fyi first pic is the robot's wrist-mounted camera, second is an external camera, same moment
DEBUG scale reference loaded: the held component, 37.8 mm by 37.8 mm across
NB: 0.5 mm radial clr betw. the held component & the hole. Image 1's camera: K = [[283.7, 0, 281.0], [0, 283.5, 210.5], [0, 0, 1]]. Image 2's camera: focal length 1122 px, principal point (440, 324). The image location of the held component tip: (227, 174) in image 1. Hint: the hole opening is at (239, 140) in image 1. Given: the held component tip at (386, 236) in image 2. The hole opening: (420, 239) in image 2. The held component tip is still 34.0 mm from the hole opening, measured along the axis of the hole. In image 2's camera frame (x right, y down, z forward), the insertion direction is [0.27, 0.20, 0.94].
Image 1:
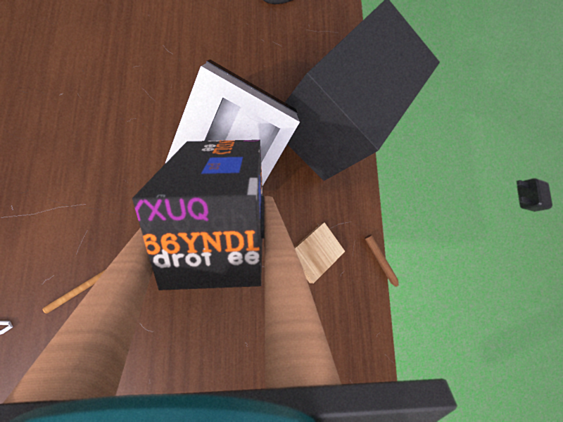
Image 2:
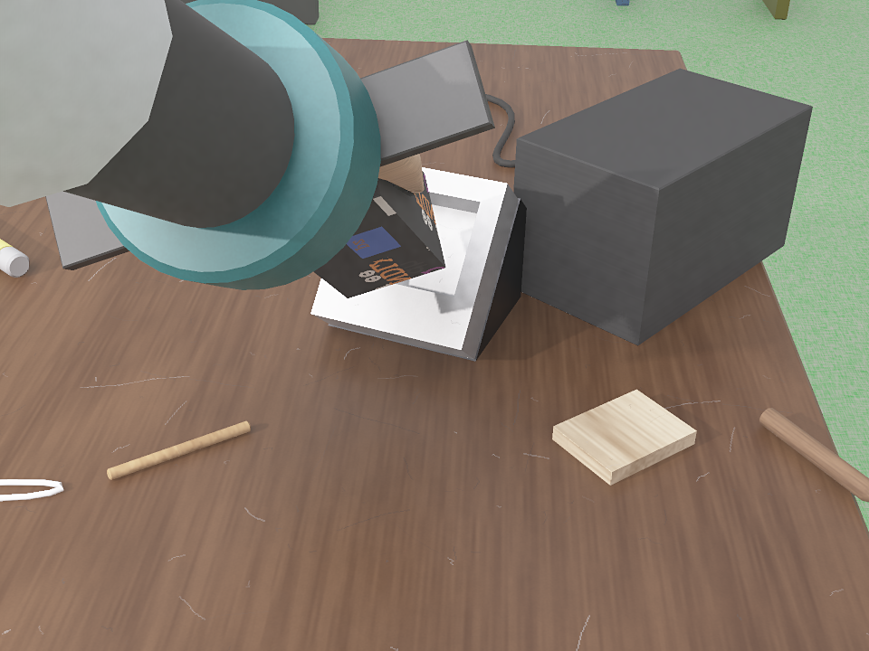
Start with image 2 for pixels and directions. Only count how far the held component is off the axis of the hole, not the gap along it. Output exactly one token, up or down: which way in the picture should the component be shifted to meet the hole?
up
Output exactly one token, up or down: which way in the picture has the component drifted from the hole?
down
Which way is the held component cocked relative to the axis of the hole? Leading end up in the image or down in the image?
down
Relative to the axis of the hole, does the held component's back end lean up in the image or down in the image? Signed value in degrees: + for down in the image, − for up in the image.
-4
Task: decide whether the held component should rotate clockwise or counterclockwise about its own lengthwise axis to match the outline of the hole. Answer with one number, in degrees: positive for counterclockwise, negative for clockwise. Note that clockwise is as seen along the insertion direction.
-30
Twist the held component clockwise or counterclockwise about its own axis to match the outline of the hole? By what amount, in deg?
clockwise, 30 degrees
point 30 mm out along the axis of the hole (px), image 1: (234, 158)
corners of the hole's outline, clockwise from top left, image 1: (222, 97), (280, 128), (253, 178), (198, 152)
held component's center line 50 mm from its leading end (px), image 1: (212, 220)
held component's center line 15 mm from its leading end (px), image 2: (372, 221)
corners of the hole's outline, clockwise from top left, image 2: (389, 183), (480, 201), (453, 297), (362, 276)
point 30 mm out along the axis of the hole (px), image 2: (397, 217)
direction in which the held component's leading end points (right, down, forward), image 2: [0.29, 0.27, 0.92]
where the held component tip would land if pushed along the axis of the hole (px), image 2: (414, 260)
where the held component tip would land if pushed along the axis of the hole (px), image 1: (233, 152)
